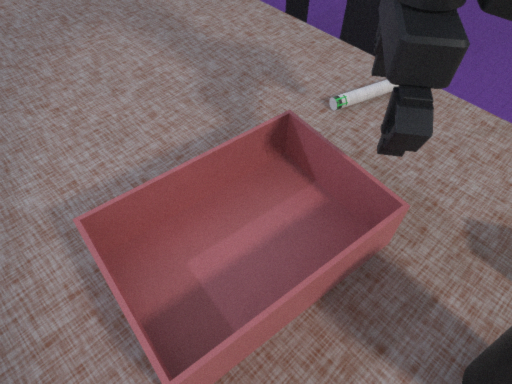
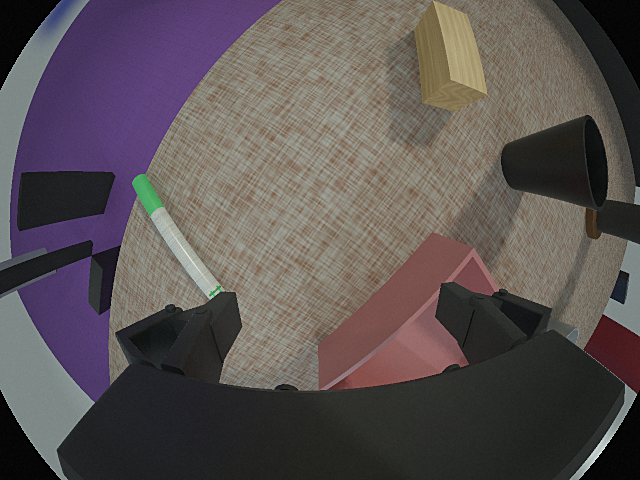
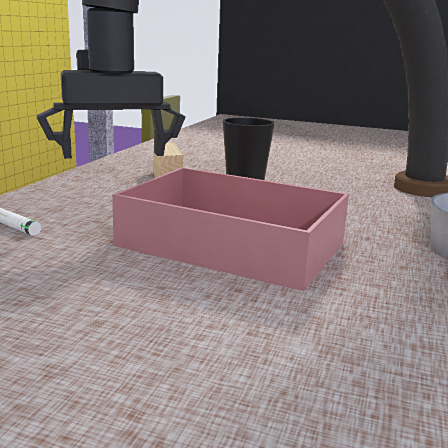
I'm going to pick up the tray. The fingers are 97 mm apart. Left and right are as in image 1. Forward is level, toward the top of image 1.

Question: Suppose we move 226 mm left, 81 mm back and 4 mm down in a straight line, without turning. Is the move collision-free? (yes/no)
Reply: yes
